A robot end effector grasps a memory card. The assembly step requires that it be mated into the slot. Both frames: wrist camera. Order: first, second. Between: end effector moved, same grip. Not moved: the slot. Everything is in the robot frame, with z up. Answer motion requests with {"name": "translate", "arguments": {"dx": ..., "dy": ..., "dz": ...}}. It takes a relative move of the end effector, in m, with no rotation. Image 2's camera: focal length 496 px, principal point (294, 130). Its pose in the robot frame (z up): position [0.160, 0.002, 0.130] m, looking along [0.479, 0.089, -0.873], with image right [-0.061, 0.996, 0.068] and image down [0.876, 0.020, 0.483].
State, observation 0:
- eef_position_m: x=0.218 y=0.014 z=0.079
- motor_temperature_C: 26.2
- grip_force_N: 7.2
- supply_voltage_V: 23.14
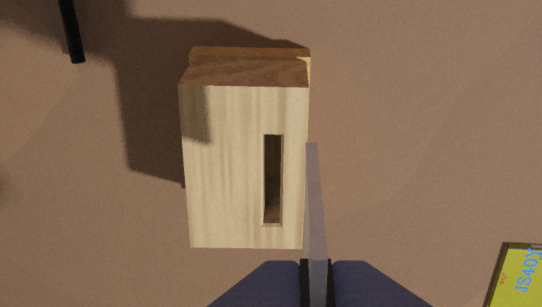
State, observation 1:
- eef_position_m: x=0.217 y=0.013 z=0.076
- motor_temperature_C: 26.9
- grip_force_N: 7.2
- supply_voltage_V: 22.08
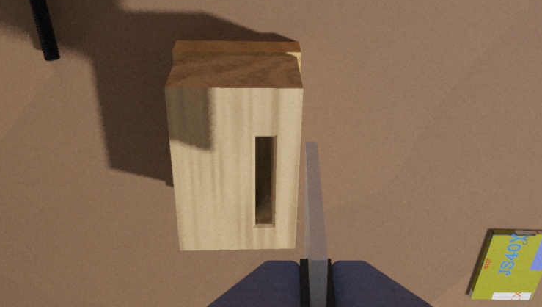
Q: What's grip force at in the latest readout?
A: 7.2 N
